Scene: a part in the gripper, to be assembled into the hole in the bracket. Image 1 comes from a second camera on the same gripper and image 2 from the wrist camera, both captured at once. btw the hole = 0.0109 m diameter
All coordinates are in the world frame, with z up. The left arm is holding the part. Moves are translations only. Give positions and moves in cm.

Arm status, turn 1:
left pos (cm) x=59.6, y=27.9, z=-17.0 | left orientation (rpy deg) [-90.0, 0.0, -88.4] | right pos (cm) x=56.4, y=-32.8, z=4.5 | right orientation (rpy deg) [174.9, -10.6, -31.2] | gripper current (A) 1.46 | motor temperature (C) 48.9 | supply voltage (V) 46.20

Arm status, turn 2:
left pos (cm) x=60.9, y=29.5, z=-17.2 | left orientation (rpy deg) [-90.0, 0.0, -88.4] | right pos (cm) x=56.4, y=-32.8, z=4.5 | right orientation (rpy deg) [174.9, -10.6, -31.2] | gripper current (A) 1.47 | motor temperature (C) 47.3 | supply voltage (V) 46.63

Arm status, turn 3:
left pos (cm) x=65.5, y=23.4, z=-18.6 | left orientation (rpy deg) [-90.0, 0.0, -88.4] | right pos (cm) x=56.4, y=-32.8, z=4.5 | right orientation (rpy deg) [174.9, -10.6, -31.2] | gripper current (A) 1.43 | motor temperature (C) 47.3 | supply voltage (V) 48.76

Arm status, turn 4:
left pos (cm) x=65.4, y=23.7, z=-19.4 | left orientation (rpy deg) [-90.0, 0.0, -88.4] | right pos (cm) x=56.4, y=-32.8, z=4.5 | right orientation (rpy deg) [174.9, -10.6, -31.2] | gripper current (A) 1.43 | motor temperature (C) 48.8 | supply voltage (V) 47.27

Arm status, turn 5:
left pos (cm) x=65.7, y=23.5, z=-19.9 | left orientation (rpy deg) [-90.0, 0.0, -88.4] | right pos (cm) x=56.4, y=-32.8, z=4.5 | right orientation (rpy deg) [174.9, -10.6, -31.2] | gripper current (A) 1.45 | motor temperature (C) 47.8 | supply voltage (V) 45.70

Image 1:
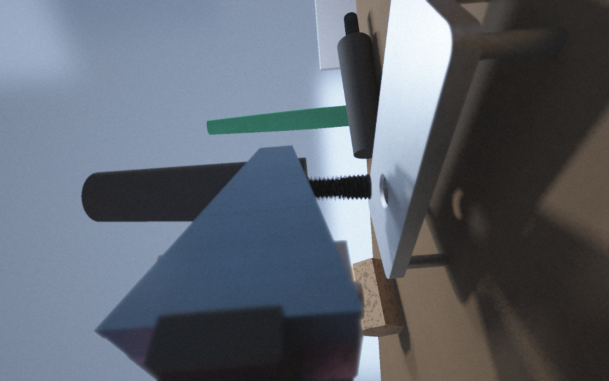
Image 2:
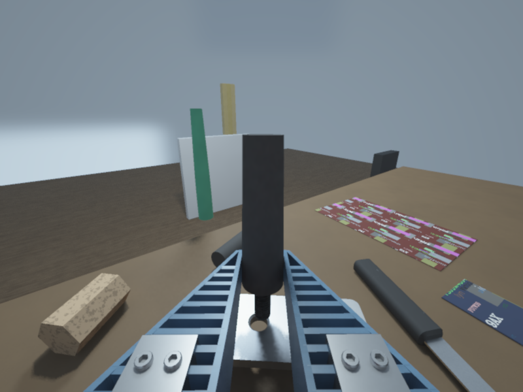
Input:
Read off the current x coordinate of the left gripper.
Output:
65.7
